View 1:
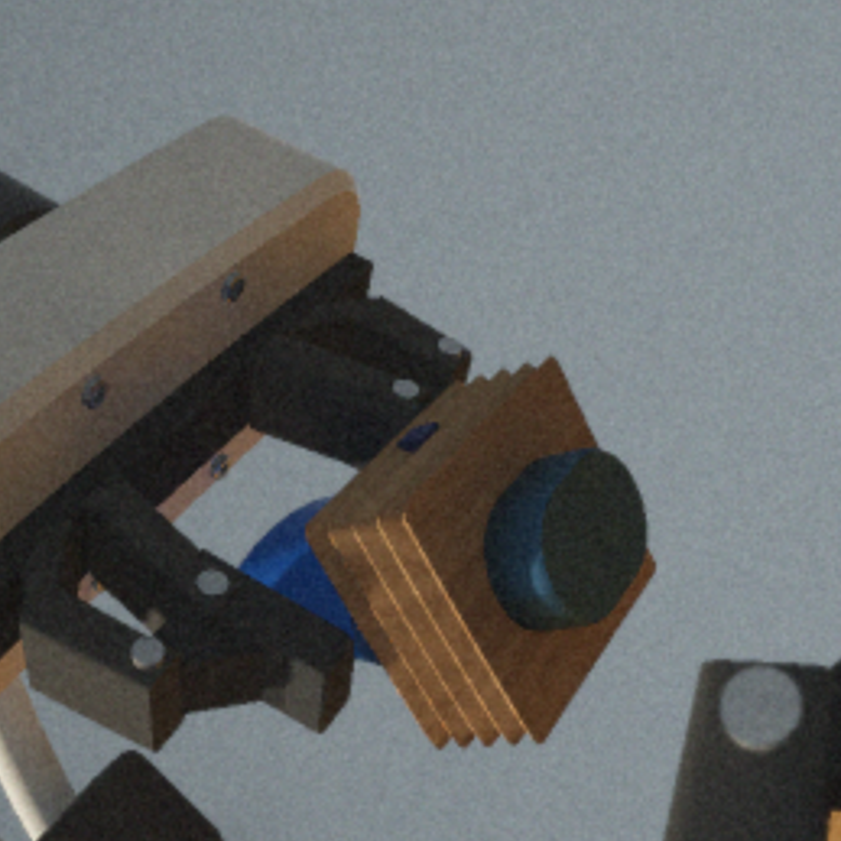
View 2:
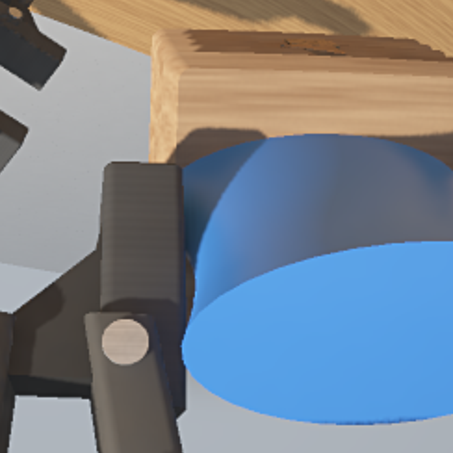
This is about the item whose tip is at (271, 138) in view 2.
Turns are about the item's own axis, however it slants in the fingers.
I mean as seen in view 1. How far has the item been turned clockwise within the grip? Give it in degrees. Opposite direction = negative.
2
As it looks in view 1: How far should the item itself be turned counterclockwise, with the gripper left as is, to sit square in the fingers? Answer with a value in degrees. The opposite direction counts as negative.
2
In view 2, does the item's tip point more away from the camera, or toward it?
away
